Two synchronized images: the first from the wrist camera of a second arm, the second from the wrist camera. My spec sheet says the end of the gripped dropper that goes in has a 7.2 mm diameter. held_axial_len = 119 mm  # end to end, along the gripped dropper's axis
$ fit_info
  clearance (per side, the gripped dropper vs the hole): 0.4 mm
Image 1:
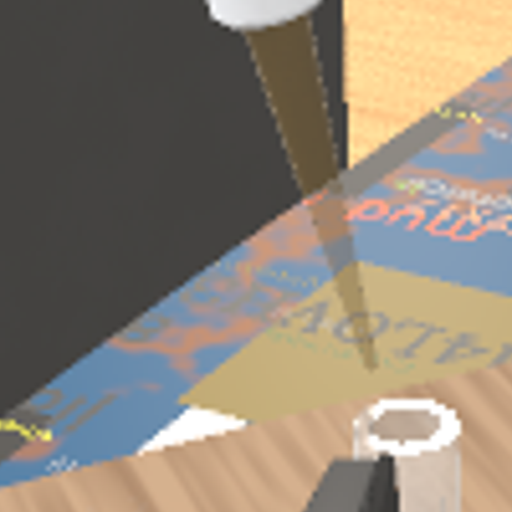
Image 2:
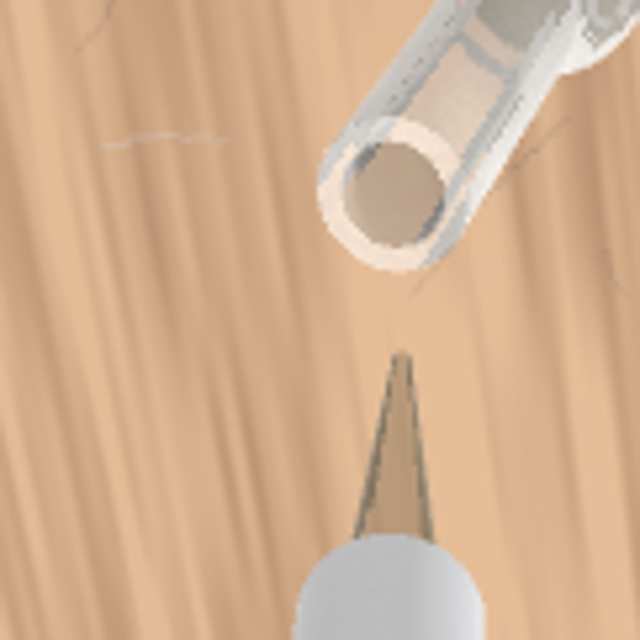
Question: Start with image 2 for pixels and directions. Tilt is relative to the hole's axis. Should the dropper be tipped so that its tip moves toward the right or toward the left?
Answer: Its tip should move toward the right.
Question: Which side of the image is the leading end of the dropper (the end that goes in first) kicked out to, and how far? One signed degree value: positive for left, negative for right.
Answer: 12°
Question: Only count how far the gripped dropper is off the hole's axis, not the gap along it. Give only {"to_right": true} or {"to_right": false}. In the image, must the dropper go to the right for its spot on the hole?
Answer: {"to_right": false}
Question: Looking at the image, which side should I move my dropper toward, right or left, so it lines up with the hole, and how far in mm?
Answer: Left, 0.7 mm
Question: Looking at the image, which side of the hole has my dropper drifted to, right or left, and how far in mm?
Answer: Right, 0.7 mm
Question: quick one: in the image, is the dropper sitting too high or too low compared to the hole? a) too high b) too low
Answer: b
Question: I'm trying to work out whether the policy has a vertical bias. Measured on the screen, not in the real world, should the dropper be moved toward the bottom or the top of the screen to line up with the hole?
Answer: Top
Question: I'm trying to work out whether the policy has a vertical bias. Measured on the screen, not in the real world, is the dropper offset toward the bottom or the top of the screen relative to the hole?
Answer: Bottom
